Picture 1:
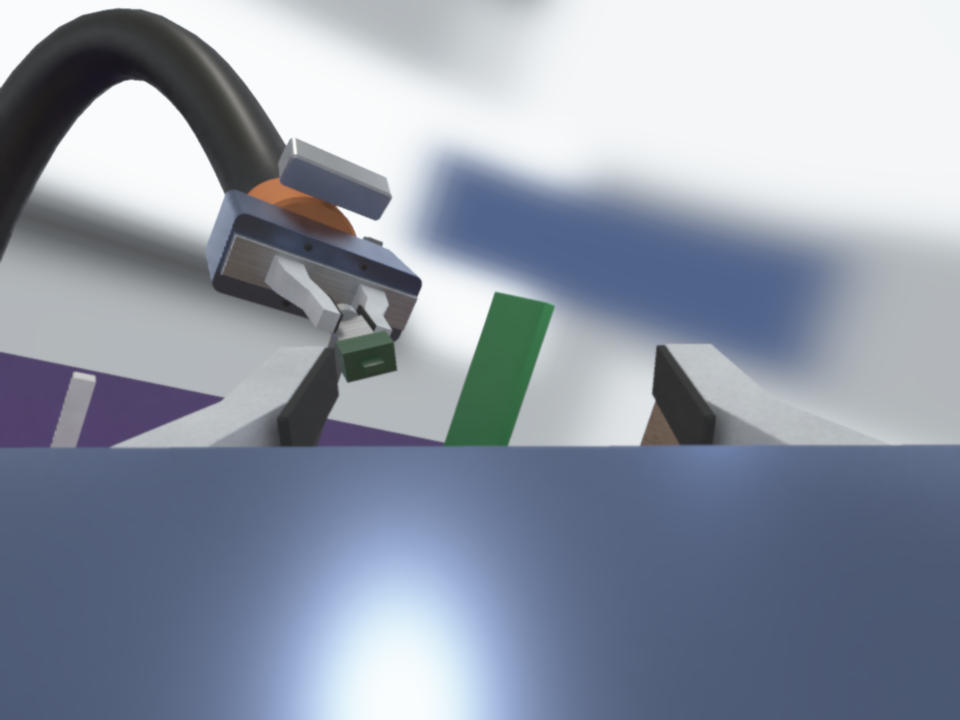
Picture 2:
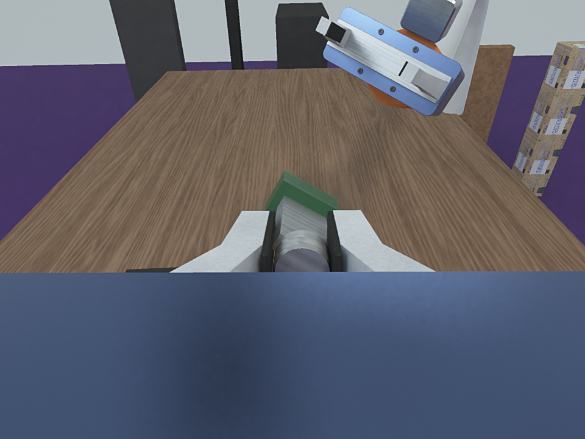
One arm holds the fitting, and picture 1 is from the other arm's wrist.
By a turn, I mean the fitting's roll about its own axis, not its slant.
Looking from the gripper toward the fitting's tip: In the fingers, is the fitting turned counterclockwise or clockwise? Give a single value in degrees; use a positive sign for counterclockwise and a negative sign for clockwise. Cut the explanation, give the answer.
-30
